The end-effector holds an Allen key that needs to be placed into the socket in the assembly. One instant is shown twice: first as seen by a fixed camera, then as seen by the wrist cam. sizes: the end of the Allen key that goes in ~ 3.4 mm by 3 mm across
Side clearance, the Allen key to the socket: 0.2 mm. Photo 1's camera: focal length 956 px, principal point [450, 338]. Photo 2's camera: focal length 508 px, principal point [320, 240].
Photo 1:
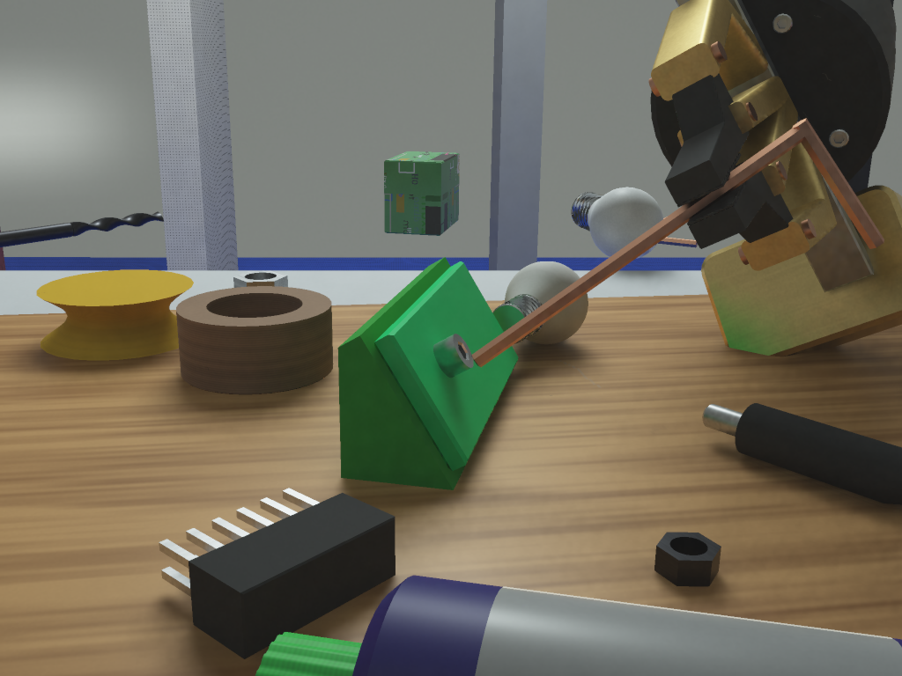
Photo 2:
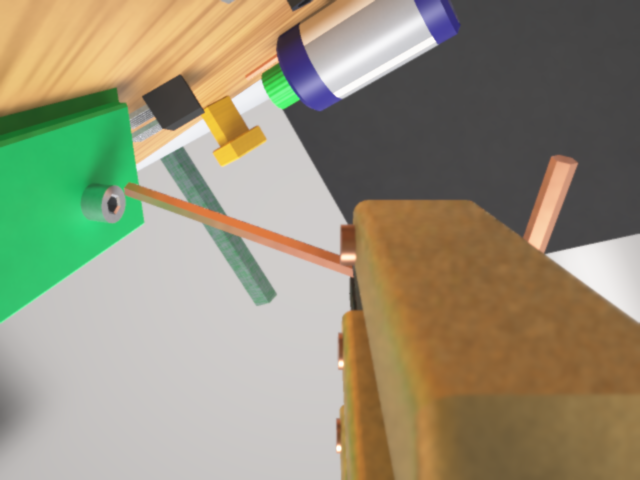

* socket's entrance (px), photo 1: [463, 350]
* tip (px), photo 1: [475, 361]
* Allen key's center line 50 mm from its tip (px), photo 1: [672, 223]
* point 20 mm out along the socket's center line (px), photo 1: [543, 309]
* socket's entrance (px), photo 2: [113, 204]
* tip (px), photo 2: [128, 188]
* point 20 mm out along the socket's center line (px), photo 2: [197, 215]
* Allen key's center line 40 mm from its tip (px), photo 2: [286, 244]
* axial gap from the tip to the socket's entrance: 2.2 mm
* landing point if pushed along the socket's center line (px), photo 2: [120, 187]
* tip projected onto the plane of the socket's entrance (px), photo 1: [467, 365]

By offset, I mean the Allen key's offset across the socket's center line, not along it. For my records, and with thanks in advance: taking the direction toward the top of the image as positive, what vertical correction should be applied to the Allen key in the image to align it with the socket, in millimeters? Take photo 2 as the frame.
-3.8 mm

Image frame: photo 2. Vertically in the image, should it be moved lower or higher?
Lower

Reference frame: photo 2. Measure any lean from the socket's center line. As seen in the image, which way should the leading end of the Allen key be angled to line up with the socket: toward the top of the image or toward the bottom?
bottom

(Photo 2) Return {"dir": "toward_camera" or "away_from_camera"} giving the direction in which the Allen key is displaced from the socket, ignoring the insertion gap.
{"dir": "away_from_camera"}

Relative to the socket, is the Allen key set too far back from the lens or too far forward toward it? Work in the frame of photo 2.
Too far back from the lens, 1.5 mm.

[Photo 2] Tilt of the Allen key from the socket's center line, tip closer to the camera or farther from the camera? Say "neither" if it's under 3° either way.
farther

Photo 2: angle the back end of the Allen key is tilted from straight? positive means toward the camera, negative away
+8°

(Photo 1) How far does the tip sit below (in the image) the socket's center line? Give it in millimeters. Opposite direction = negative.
3.3

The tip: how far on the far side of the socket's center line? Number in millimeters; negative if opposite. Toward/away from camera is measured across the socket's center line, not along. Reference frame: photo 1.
-2.4

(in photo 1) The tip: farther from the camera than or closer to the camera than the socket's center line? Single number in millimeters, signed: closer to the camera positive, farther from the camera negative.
2.4
